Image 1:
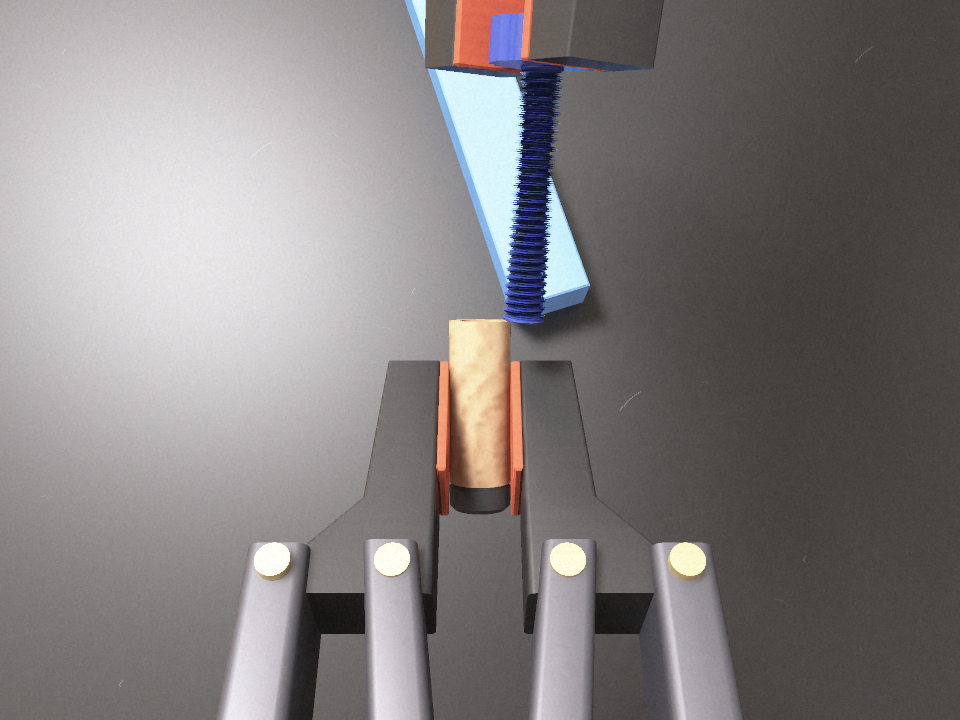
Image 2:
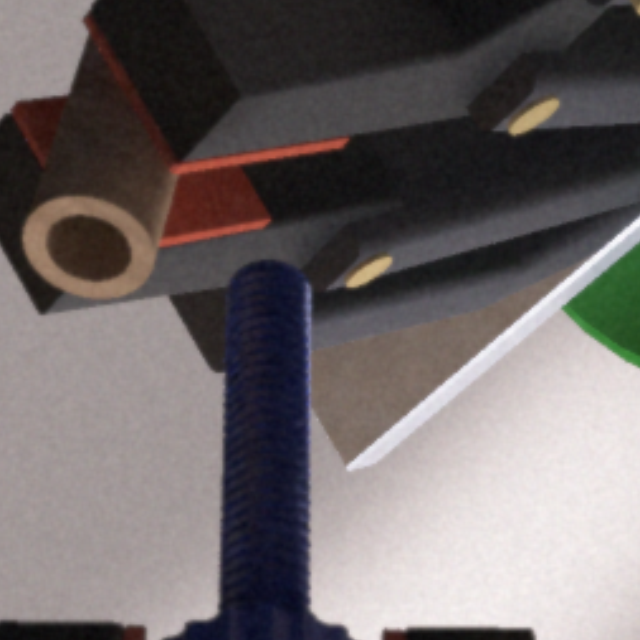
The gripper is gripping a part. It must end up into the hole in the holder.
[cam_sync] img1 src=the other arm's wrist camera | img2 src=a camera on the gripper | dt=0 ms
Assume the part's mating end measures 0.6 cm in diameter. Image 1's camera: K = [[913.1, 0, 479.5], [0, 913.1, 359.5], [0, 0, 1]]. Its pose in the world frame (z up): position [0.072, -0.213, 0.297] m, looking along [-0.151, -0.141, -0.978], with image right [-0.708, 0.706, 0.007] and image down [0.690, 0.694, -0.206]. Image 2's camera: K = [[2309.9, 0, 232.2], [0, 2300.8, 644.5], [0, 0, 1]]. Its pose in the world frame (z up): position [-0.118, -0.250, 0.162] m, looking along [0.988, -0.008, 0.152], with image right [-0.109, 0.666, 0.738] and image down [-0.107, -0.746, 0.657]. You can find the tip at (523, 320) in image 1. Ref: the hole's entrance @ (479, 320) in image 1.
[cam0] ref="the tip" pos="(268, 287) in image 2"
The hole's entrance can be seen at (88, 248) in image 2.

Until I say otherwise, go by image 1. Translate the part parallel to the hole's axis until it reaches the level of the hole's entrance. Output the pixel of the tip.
(523, 324)
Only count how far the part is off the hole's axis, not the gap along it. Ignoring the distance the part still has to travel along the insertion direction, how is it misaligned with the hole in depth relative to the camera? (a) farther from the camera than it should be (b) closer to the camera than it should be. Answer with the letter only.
b
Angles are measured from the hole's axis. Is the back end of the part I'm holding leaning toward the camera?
Yes.
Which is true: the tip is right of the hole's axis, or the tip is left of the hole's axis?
right
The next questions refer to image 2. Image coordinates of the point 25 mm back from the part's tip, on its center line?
(264, 561)
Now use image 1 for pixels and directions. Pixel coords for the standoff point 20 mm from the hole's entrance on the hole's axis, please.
(479, 188)
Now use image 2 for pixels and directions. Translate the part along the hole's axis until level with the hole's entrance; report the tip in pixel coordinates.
(269, 282)
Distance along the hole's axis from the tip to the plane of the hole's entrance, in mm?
1 mm
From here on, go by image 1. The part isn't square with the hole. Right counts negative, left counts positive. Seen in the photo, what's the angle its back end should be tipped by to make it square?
3.7°
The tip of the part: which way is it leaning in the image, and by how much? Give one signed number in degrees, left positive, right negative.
3.7°
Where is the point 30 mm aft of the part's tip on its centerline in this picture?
(539, 100)
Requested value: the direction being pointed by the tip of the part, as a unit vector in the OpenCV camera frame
[-0.06, 0.97, 0.22]
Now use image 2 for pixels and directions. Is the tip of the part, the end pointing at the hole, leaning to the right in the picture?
No
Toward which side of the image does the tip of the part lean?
Left
